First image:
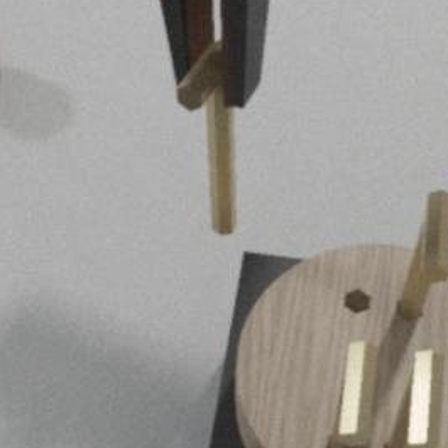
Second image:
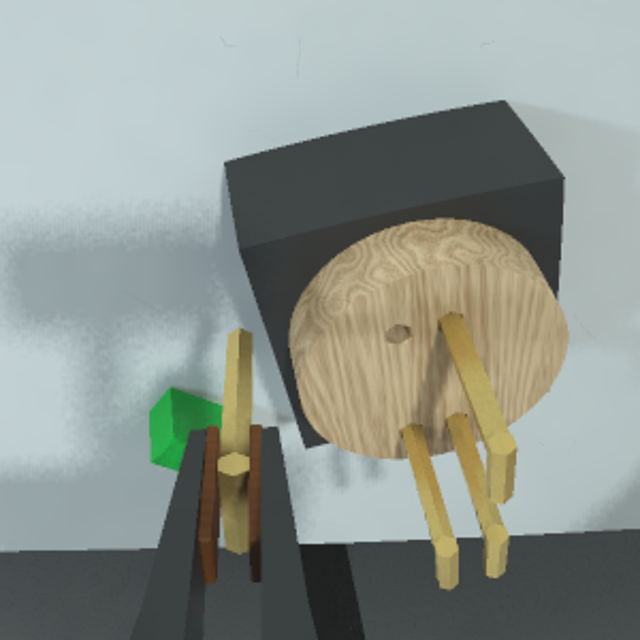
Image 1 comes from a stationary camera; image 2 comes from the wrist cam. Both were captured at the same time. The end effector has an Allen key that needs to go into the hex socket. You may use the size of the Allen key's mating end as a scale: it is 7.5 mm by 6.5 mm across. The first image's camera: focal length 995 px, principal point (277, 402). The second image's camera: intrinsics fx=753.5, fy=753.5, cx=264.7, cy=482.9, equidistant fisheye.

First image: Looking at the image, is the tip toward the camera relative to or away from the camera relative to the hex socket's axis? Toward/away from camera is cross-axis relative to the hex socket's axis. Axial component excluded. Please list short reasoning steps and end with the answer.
The first image: tip at (224, 228), hex socket at (357, 301)
The second image: tip at (240, 339), hex socket at (398, 335)
Let g be the gap along the axis, d the offset away from the first image's camera, and s the offset to the right in the first image
s ≈ -40.9 mm
In the first image it looks 12.9 mm out along the axis: 0.54 g + 0.83 d + 0.11 s = 12.9
In the second image it looks -12.6 mm out along the axis: 0.73 g - 0.68 d + 0.06 s = -12.6
Solving: g = 3.5 mm, d = 18.7 mm
=> Away
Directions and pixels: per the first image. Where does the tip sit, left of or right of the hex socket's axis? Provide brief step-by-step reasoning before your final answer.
Tip at (224, 228), hex socket at (357, 301)
Gap along the axis ≈ 3.4 mm
Pushed straight in, it lands at (224, 235)
Its miss has a component of 138.6 px left
Scale that way ≈ 3.39 px/mm
Offset = 138.6 / 3.39 = 40.9 mm
=> Left
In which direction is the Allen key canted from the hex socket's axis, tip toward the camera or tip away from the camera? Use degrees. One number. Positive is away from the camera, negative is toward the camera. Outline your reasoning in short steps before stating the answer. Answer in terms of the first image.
If it were straight, the Allen key would be seen about 36° from end-on
It's seen about 51° from end-on
Its back end leans 51 - 36 = 15° away from the camera, so its tip points toward the camera
=> -15
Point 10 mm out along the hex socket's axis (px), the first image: (361, 282)
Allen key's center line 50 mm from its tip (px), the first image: (218, 75)
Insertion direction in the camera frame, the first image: [-0.04, 0.44, 0.90]
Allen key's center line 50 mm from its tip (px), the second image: (235, 462)
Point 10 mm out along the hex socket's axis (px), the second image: (407, 360)
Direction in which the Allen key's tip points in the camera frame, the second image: [-0.01, -0.67, 0.74]
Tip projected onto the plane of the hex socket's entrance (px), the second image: (239, 330)
